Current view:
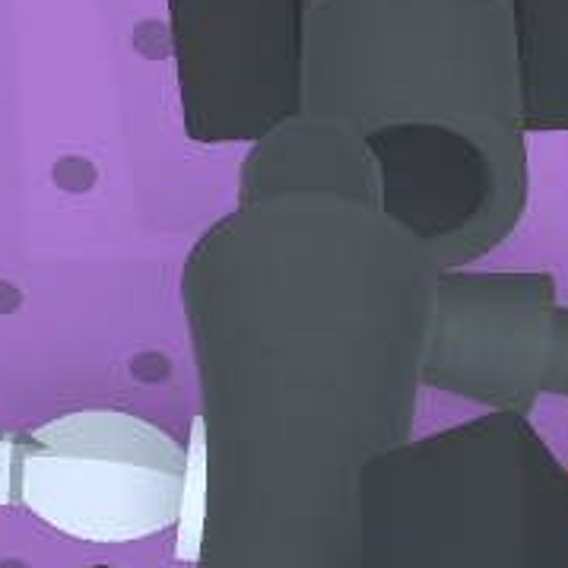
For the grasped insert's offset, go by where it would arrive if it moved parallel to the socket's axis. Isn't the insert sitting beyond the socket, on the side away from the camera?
No
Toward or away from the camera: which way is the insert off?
Toward the camera
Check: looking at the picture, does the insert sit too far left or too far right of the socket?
Too far left
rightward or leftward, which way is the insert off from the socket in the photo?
leftward
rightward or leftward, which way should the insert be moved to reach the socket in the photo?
rightward
